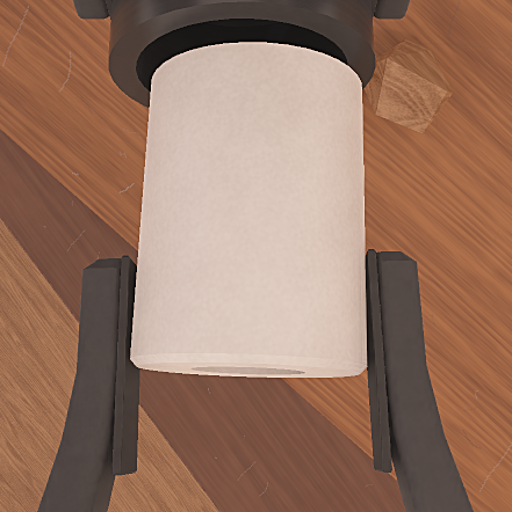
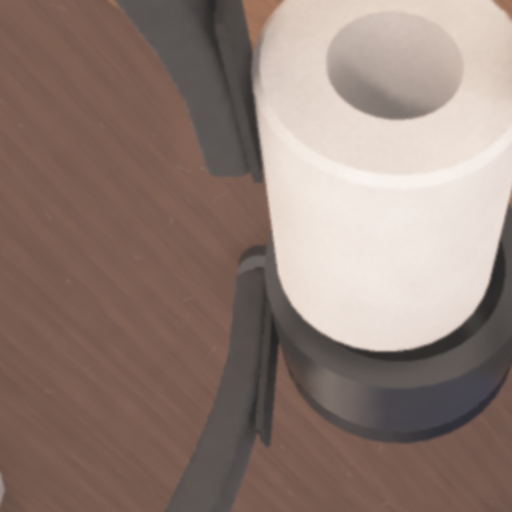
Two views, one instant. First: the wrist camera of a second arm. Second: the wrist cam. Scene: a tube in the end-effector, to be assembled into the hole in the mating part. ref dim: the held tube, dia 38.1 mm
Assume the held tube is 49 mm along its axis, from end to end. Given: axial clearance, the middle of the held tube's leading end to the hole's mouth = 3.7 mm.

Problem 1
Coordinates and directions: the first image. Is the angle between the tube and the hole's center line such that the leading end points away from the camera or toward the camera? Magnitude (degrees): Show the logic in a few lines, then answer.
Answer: Leading end at (256, 91)
30 mm back along its center line: (251, 253)
If it were straight, that would be at (258, 252)
The difference has a component of 1.1 px away from the camera
At about 1.38 px/mm, that's 1.1 / 1.38 = 0.8 mm
Its tail end leans asin(0.8 / 30) = 2° that way, so its leading end points toward the camera
Answer: 2 degrees toward

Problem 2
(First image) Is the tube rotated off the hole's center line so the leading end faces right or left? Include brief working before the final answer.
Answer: Leading end at (256, 91)
30 mm back along its center line: (251, 253)
If it were straight, that would be at (258, 252)
The difference has a component of 6.8 px left
At about 5.93 px/mm, that's 6.8 / 5.93 = 1.1 mm
Its tail end leans asin(1.1 / 30) = 2° that way, so its leading end points right
Answer: Right

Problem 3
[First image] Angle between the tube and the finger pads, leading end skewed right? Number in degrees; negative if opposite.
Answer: 3

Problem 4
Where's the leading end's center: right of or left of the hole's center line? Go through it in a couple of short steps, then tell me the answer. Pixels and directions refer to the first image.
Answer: Leading end at (256, 91), hole at (241, 73)
Gap along the axis ≈ 3.7 mm
Pushed straight in, it lands at (256, 72)
Its miss has a component of 14.1 px right
Scale that way ≈ 5.45 px/mm
Offset = 14.1 / 5.45 = 2.6 mm
Answer: Right
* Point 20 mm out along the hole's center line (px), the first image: (242, 176)
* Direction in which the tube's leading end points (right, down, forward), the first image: [0.03, -0.95, 0.32]
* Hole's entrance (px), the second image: (399, 263)
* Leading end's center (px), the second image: (385, 254)
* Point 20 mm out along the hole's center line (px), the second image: (399, 204)
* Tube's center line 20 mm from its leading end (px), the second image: (388, 189)
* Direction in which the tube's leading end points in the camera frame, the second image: [-0.08, 0.41, 0.91]
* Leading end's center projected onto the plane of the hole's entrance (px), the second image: (385, 264)

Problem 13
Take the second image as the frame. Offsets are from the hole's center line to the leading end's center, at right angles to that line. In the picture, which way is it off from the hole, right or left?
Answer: left
